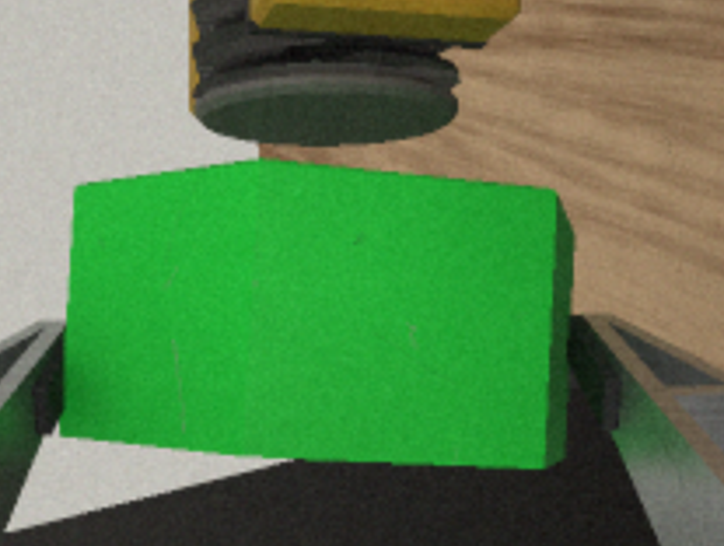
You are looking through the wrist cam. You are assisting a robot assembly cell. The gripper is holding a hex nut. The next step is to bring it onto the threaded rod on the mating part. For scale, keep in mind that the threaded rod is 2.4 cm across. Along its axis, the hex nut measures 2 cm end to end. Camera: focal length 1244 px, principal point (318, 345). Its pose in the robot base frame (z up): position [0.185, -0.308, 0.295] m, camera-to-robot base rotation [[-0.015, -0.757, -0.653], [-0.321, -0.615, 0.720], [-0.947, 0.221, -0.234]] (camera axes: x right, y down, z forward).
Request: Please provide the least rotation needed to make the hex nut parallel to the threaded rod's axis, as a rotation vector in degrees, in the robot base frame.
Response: [3, -3, 1]
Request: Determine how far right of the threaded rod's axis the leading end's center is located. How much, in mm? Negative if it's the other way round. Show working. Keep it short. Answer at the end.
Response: Leading end at (338, 208), threaded rod at (326, 122)
Gap along the axis ≈ 7.9 mm
Pushed straight on, it lands at (337, 116)
Its miss has a component of 10.9 px right
Scale that way ≈ 11.55 px/mm
Offset = 10.9 / 11.55 = 0.9 mm
Final answer: 0.9
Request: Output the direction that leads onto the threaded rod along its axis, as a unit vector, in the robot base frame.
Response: [0.73, 0.64, -0.22]
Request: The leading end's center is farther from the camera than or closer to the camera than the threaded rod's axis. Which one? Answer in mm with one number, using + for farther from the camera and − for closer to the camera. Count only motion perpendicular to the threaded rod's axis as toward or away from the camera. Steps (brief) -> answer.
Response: Leading end at (338, 208), threaded rod at (326, 122)
Gap along the axis ≈ 7.9 mm
Pushed straight on, it lands at (337, 116)
Its miss has a component of 5.6 px closer to the camera
Scale that way ≈ 2.5 px/mm
Offset = 5.6 / 2.5 = 2.2 mm
Final answer: -2.2
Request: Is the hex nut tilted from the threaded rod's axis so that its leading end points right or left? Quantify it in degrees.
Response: 4 degrees right
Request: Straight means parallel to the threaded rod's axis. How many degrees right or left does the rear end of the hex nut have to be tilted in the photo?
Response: 4° right.
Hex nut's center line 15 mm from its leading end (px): (329, 384)
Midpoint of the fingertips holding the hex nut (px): (325, 338)
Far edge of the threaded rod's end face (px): (327, 146)
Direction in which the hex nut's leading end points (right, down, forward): [0.05, -1.00, 0.04]
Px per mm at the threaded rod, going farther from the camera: 2.5
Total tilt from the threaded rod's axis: 4 degrees
